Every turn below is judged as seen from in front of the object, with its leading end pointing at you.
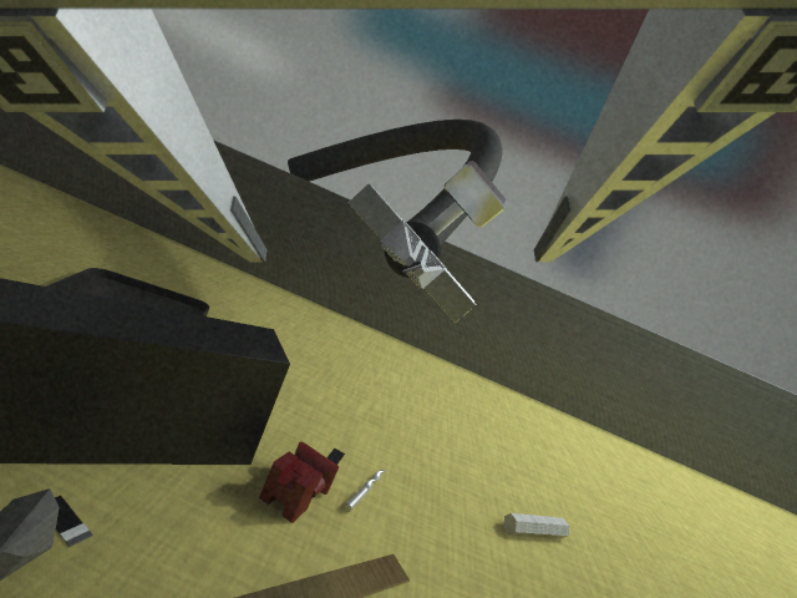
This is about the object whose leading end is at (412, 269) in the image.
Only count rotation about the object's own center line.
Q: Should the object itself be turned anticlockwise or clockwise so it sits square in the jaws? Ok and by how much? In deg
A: anticlockwise, 23°
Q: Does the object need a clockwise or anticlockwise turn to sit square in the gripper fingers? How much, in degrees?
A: anticlockwise, 23°
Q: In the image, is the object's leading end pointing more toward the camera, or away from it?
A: toward
